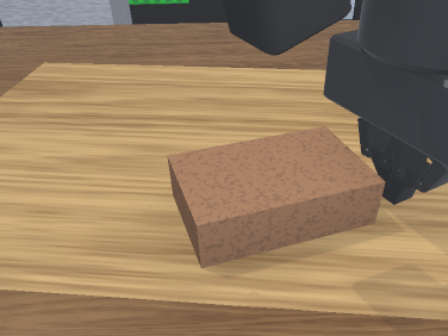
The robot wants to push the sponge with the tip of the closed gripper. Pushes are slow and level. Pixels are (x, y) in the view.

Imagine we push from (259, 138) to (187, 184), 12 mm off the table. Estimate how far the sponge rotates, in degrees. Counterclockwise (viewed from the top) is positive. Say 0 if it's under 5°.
20
